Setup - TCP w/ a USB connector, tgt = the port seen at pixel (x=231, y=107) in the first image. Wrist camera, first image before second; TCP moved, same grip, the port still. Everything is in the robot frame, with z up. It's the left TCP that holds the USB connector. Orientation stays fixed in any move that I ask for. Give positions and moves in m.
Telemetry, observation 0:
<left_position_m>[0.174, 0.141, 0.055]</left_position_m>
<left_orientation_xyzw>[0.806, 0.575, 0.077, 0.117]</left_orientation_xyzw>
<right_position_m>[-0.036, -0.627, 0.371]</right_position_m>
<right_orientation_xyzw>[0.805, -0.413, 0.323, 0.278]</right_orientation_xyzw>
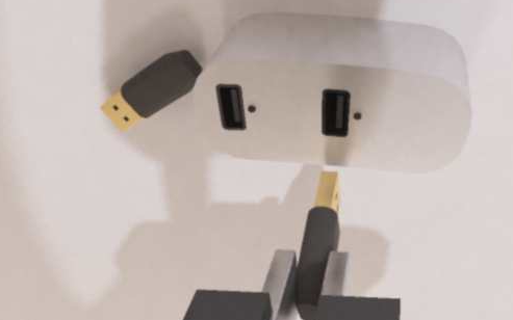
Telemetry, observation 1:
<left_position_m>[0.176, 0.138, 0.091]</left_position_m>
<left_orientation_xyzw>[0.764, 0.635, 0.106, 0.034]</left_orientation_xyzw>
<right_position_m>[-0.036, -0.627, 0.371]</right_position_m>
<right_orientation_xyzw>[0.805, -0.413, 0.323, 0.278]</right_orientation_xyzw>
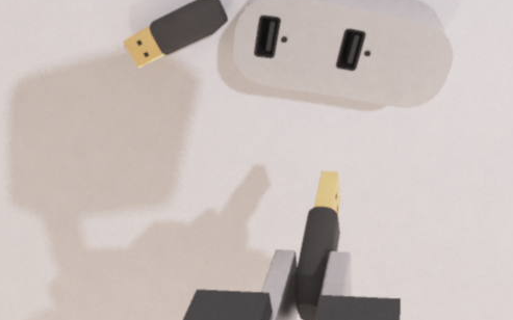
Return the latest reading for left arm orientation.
[0.764, 0.635, 0.106, 0.034]
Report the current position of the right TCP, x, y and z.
[-0.036, -0.627, 0.371]
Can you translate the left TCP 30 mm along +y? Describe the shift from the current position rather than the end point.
[0.000, 0.030, 0.000]
